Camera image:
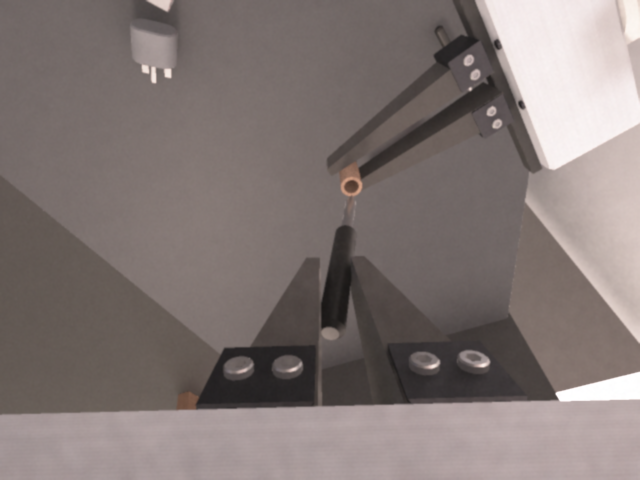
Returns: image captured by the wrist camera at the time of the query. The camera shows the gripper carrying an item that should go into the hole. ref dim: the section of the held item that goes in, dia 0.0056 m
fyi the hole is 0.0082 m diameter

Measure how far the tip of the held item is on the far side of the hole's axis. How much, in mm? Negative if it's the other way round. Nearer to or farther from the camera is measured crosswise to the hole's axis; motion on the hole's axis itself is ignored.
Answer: 4.5

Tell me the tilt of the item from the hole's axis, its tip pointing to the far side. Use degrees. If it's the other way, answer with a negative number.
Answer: 2

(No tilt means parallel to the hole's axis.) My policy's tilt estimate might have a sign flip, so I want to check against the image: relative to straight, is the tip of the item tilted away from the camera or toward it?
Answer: The tip is tilted away from the camera.

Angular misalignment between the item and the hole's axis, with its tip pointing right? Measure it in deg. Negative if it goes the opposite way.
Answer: 9

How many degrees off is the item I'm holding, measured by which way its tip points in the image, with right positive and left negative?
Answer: 9°
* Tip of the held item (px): [351, 195]
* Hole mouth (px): [351, 186]
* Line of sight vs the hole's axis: 27°
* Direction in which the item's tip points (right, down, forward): [0.14, -0.56, 0.82]
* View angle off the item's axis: 27°
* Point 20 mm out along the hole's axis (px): [354, 204]
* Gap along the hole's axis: 1.5 mm
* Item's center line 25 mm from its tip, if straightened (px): [355, 218]
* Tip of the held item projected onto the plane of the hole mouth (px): [351, 194]
